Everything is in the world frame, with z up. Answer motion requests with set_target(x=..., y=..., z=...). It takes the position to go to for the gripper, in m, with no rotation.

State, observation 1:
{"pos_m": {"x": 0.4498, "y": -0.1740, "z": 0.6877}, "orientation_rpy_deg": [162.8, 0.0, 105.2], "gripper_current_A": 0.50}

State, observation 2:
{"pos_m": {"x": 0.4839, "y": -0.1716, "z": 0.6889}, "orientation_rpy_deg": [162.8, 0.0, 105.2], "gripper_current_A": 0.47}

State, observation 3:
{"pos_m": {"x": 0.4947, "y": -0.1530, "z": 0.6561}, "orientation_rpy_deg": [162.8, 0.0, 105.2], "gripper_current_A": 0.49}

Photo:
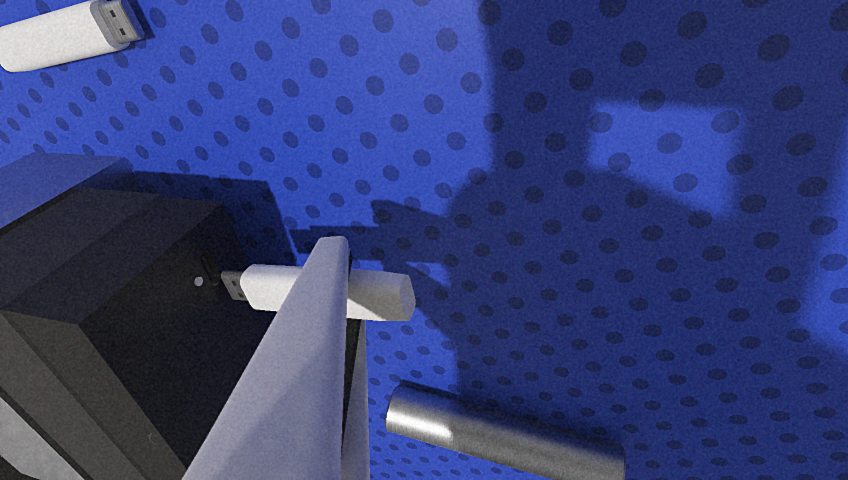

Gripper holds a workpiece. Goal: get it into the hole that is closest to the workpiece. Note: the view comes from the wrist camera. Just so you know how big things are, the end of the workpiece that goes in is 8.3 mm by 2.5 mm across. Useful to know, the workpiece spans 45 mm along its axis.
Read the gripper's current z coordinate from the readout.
0.6561 m
